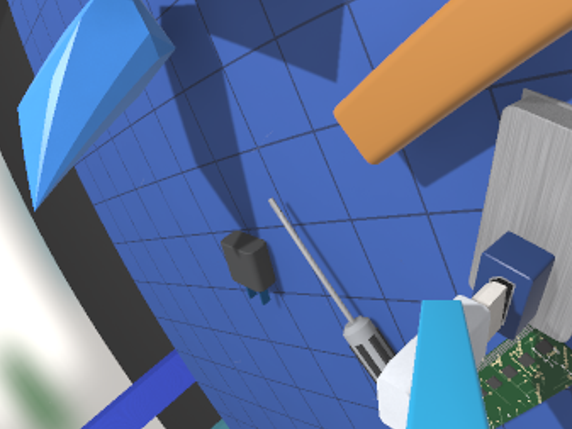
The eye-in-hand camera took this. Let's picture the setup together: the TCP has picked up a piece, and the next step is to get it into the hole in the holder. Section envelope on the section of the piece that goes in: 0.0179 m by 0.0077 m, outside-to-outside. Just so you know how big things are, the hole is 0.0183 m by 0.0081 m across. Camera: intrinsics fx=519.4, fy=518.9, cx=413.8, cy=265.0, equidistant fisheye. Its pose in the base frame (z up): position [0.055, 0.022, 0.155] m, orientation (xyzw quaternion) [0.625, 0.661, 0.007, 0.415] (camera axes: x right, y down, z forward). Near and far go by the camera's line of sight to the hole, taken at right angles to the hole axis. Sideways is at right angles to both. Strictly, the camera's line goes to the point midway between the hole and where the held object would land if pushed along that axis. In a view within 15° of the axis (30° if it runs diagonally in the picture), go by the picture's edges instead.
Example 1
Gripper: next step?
Swing the piece's back end 2.1° toward the top of the picture, pivoting on its tip. Twist it 6.3° clockwise, as seen from its back end. Then slide it straight in.
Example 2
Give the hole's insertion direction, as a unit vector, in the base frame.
[0.03, 0.11, -0.99]
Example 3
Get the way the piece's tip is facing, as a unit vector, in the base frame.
[0.03, 0.06, -1.00]
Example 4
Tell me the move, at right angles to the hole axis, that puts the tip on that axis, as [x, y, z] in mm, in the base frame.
[0.2, -0.1, 0.0]
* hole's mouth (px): (497, 299)
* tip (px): (494, 302)
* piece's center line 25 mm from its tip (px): (452, 347)
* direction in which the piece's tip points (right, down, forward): [0.59, -0.49, 0.64]
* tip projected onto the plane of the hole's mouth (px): (498, 298)
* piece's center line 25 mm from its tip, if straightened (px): (449, 346)
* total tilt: 2.6°
